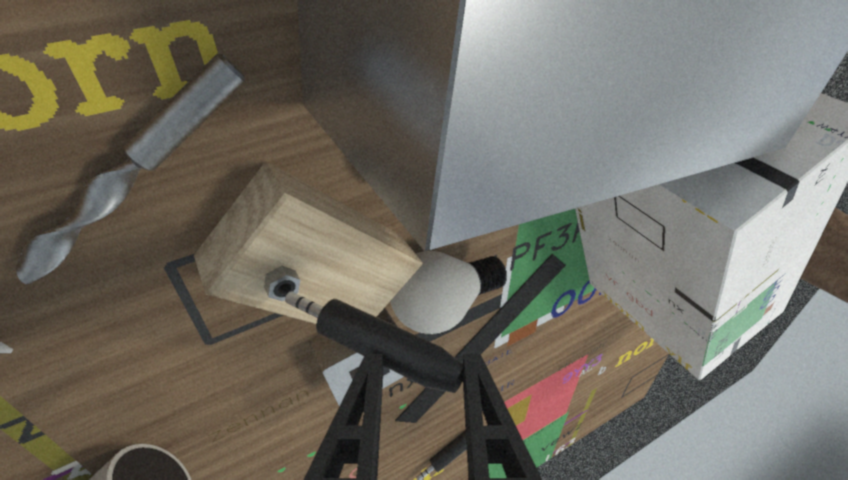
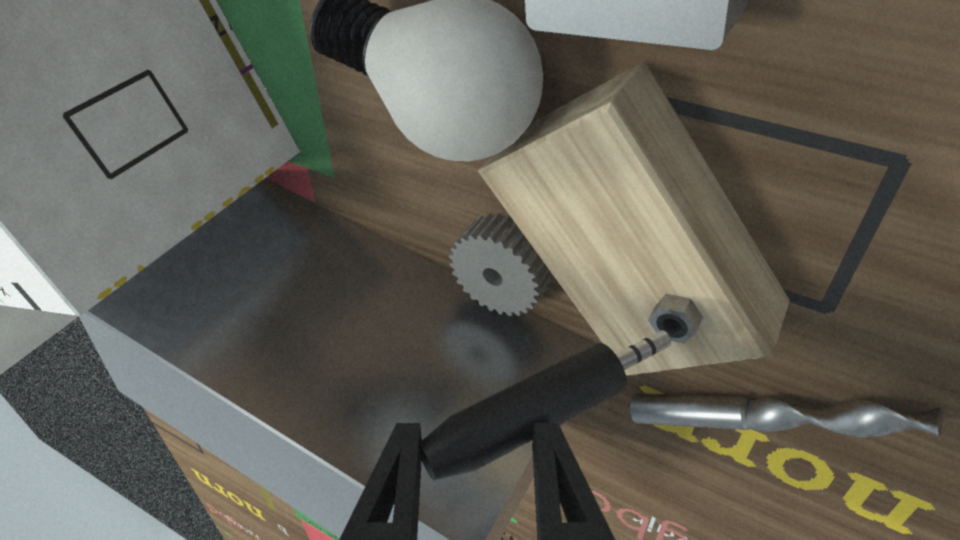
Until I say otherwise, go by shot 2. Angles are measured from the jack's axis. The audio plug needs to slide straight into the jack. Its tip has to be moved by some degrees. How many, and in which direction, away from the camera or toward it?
4.2 degrees, away from the camera.
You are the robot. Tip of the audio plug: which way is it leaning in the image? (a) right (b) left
a
